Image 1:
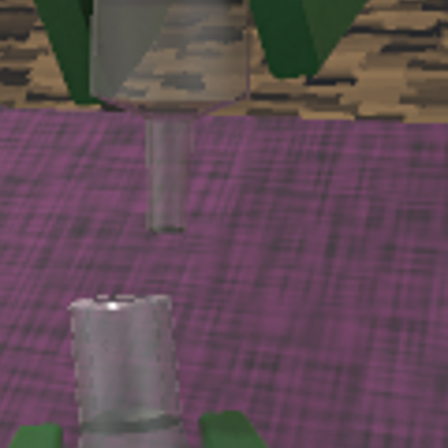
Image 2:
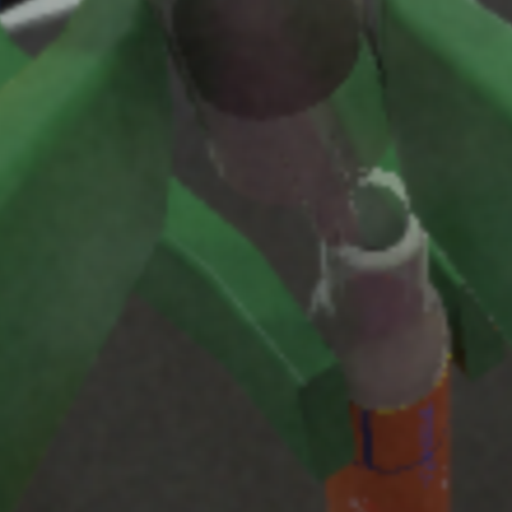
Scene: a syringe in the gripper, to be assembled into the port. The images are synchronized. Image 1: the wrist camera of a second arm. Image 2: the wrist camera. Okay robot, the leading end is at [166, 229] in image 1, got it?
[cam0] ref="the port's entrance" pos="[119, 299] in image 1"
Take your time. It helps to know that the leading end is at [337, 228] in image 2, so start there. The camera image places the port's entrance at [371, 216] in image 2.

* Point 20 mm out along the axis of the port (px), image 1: [105, 134]
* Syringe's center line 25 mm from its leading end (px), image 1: [171, 26]
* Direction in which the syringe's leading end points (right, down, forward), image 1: [-0.01, 1.00, 0.10]
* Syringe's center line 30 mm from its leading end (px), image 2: [267, 29]
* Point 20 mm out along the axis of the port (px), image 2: [365, 106]
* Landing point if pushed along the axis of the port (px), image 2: [340, 269]
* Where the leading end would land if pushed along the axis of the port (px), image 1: [172, 293]

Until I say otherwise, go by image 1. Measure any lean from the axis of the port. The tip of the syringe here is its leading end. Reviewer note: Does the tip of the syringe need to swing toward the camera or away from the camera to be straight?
The tip needs to swing 9° toward the camera.

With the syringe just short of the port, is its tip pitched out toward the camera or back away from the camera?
Back away from the camera

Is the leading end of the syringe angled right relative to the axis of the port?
No

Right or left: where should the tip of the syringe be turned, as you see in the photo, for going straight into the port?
right

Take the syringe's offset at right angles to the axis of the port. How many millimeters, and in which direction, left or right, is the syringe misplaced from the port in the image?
6.4 mm, right

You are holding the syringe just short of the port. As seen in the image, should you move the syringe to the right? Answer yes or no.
No

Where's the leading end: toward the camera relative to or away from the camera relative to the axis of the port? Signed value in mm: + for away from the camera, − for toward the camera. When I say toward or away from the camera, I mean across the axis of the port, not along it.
3.4

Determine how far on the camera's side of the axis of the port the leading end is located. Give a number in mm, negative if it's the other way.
-3.4
